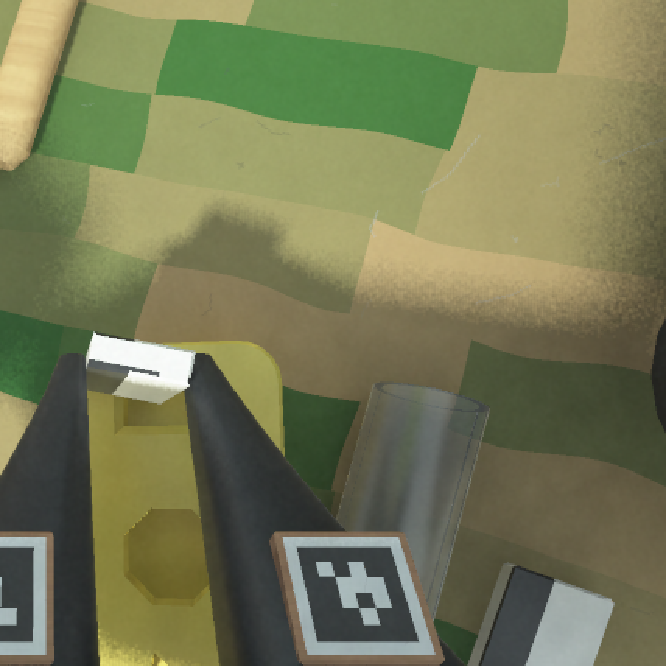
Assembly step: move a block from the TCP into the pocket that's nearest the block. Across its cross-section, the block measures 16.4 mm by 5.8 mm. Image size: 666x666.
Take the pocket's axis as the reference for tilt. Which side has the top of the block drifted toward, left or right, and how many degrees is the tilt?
Right, 13°
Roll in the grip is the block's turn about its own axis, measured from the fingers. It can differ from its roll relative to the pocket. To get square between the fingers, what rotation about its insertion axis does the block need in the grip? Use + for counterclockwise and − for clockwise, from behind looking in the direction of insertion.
11°
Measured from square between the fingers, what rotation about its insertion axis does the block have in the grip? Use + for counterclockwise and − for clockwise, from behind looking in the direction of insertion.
-11°
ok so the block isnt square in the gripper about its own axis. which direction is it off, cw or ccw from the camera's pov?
cw
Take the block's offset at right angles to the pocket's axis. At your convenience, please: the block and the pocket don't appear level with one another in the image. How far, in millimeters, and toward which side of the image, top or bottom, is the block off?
Toward the top, 4.8 mm
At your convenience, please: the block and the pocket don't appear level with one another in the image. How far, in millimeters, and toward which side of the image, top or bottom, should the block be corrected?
Toward the bottom, 4.8 mm
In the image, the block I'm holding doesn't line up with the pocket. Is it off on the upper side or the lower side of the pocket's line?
upper
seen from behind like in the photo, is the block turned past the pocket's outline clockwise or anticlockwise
clockwise
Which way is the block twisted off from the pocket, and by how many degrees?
Clockwise, 11°
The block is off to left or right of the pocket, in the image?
Left
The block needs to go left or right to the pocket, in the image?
Right
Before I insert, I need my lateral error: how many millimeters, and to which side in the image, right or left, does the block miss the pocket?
9.0 mm, left
